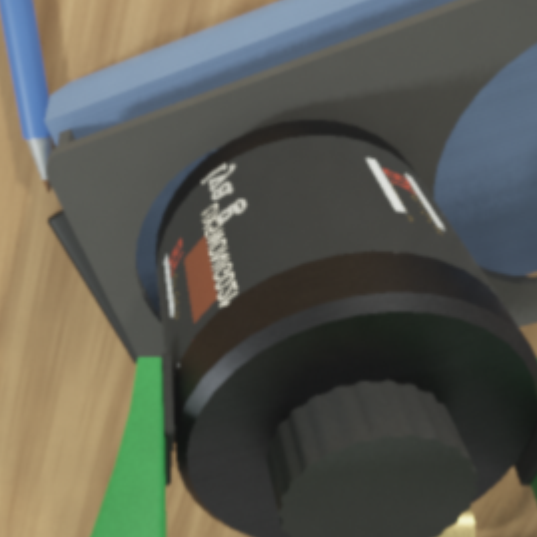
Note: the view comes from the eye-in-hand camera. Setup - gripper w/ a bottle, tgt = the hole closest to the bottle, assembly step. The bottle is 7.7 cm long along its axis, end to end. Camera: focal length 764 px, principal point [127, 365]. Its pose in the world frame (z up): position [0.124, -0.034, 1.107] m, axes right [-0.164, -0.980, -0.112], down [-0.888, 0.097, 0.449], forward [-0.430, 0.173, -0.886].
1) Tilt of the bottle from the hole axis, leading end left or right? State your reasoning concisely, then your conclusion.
Leading end at [287, 244]
50 mm back along its center line: [337, 387]
If it were straight, that would be at [326, 390]
The difference has a component of 11.6 px right
At about 5.46 px/mm, that's 11.6 / 5.46 = 2.1 mm
Its rear end leans asin(2.1 / 50) = 2° that way, so its leading end points left
Answer: left
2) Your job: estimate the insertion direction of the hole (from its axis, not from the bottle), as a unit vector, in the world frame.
[0.28, 0.05, -0.96]
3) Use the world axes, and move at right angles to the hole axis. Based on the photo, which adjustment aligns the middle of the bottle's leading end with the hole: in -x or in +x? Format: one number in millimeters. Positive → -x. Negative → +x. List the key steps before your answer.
Move right ≈ -4.8 mm, along [0.14, -0.99, -0.01]
Move away from the camera ≈ 6.7 mm, along [-0.95, -0.13, -0.28]
x: -4.8 × 0.14 + 6.7 × -0.95 = -7.0 mm
Answer: 7.0
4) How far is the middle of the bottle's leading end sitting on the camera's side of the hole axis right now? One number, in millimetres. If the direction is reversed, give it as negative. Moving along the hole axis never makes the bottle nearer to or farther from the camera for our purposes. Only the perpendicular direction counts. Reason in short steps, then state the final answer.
Leading end at [287, 244], hole at [270, 260]
Gap along the axis ≈ 4.9 mm
Pushed straight in, it lands at [284, 233]
Its miss has a component of 22.4 px towards the camera
Scale that way ≈ 3.36 px/mm
Offset = 22.4 / 3.36 = 6.7 mm
Answer: 6.7
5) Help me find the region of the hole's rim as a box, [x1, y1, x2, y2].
[135, 132, 410, 360]
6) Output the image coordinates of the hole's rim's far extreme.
[295, 356]
